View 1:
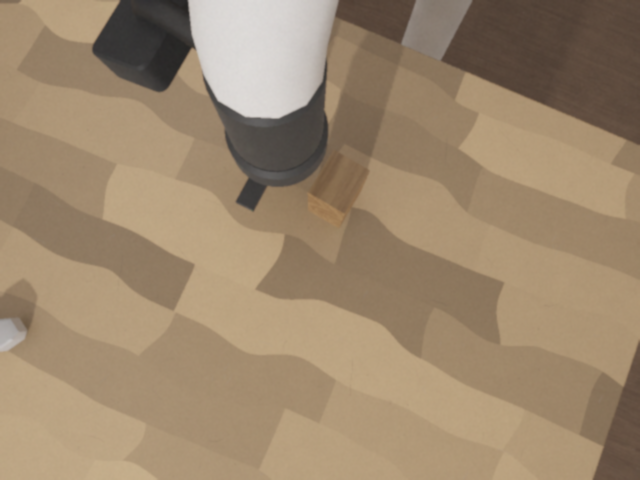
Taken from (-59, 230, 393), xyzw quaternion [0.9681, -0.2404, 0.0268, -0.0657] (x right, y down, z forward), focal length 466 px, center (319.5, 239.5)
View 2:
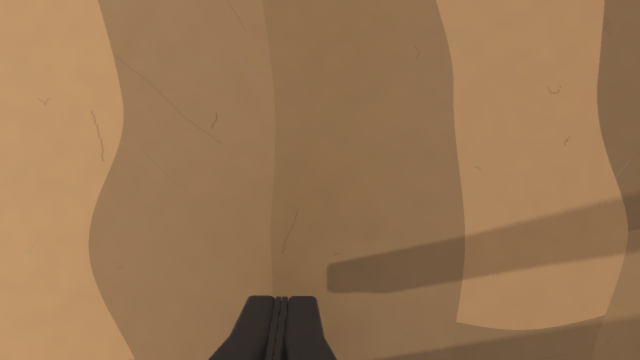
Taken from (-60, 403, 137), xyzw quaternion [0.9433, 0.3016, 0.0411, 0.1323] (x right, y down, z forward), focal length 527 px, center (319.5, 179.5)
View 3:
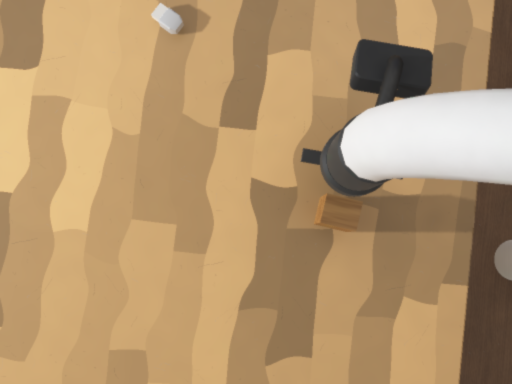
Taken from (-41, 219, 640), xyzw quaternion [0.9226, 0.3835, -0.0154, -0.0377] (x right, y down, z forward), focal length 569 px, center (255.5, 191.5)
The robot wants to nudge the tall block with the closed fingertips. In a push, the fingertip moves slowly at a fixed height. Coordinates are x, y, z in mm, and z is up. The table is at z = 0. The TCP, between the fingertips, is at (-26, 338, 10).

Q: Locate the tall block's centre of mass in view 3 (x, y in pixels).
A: (337, 213)
